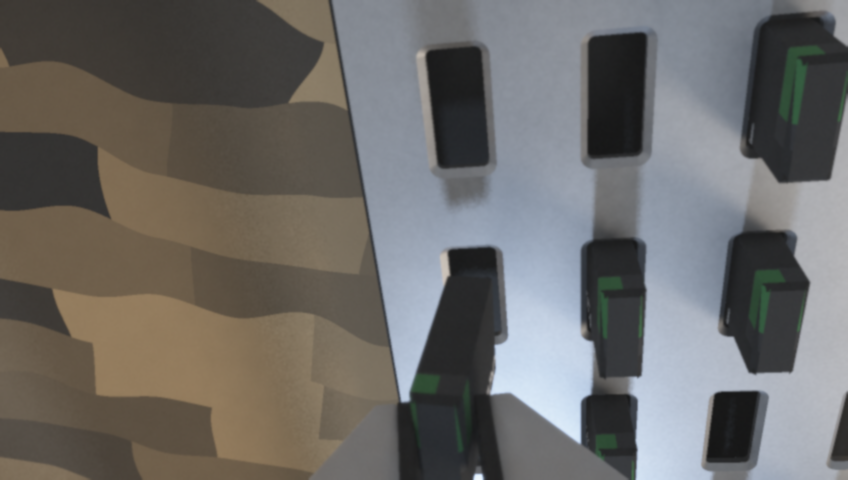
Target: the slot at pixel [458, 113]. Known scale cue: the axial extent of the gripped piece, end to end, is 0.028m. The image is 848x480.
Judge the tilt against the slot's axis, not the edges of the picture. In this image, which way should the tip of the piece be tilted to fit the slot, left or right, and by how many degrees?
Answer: Left, 7.6 degrees

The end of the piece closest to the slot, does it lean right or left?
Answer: It leans right.

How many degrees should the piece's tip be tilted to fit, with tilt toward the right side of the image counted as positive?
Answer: -7.6°

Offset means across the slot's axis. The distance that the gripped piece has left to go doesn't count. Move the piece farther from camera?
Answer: No

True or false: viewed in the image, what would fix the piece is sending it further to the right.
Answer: False

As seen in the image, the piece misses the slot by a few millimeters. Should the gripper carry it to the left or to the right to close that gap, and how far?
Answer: To the left, 4 mm
